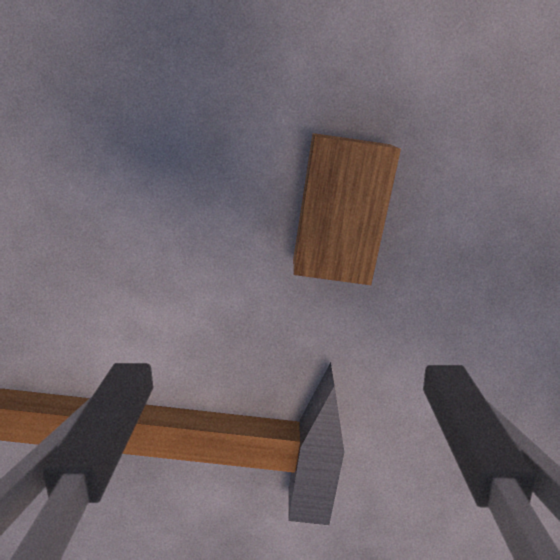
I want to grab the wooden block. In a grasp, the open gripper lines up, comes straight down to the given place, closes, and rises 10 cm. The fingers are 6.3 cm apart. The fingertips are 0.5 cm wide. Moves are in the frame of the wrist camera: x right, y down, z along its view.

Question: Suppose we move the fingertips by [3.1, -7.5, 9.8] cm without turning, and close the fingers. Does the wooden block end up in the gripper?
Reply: Yes

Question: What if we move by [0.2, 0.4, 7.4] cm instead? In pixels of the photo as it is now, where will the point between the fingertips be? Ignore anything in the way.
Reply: [289, 349]

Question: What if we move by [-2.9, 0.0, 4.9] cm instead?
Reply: [198, 347]

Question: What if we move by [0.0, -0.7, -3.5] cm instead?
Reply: [291, 374]

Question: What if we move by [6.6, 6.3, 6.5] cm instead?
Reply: [464, 513]

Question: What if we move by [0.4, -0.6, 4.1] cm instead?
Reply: [296, 332]

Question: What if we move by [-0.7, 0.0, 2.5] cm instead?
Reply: [262, 359]

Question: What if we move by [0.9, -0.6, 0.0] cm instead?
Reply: [325, 351]

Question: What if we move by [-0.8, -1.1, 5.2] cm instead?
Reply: [260, 313]
